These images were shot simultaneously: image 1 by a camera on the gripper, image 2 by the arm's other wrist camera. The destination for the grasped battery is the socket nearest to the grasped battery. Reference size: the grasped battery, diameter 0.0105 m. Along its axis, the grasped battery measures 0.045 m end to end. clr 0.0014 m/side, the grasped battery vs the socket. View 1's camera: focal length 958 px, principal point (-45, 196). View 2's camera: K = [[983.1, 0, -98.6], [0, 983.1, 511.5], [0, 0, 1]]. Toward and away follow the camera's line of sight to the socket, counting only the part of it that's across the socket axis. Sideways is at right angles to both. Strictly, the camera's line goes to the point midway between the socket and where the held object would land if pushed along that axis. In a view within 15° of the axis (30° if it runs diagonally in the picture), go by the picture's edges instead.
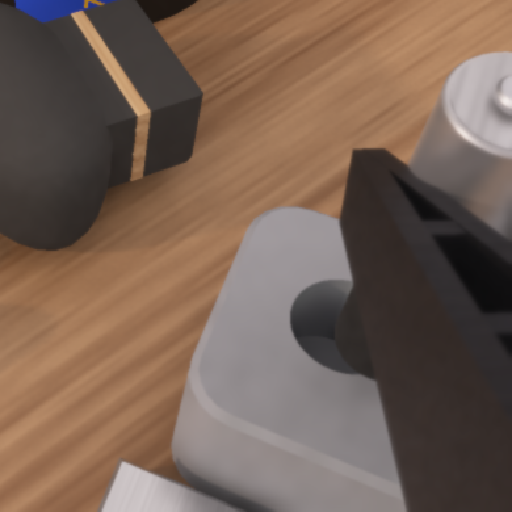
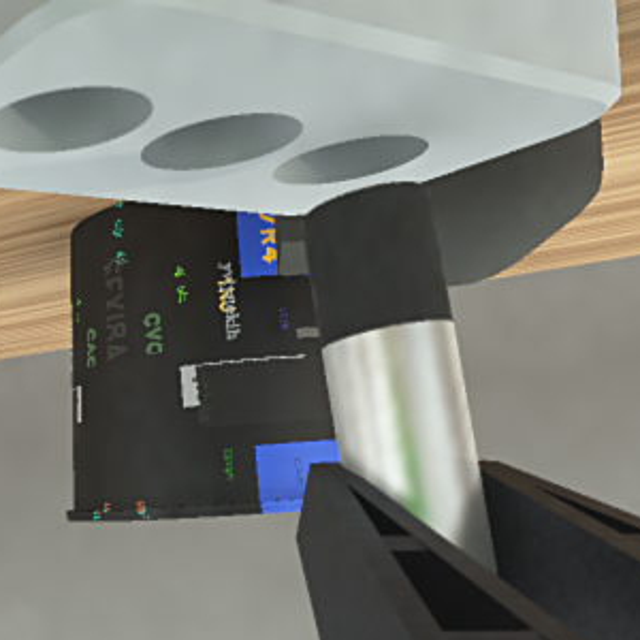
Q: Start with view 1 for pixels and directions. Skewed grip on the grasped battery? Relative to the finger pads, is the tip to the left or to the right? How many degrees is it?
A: right, 7°
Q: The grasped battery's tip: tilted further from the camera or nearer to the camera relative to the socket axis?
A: further
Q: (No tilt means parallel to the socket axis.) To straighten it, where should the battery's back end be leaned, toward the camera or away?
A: It should be leaned away from the camera.
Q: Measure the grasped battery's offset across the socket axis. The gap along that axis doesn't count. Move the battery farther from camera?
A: Yes
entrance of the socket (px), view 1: (346, 325)
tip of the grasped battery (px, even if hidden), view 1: (382, 341)
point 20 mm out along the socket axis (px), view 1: (393, 229)
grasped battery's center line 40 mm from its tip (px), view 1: (500, 132)
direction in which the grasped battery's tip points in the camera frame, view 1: [0.14, 0.54, 0.83]
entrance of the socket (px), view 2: (348, 161)
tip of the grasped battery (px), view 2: (362, 203)
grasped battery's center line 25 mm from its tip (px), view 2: (410, 481)
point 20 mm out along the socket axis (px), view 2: (362, 374)
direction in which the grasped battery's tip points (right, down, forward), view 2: [-0.13, -0.99, 0.07]
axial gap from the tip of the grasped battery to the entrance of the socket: 5.3 mm
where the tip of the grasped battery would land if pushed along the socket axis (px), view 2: (358, 143)
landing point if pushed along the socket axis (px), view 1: (370, 363)
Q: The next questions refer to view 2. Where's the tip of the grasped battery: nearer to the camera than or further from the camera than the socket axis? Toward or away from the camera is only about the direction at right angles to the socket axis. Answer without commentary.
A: nearer
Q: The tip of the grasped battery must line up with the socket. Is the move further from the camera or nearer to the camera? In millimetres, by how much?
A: further, 5.3 mm
